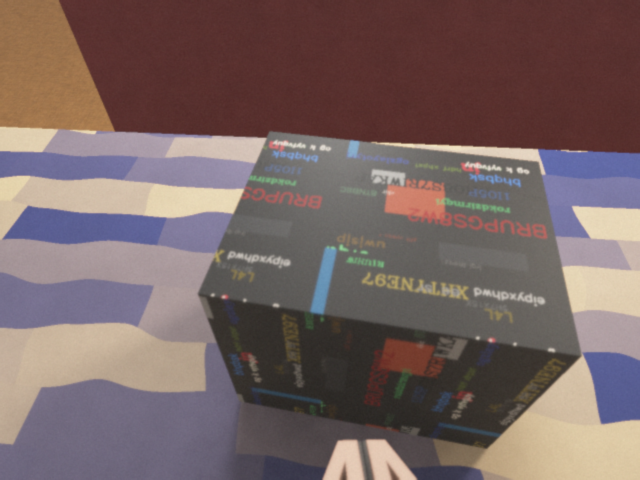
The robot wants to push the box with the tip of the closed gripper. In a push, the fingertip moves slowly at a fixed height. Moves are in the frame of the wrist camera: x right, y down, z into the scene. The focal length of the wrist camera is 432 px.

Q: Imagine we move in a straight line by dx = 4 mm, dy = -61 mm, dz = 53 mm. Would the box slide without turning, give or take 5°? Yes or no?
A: No
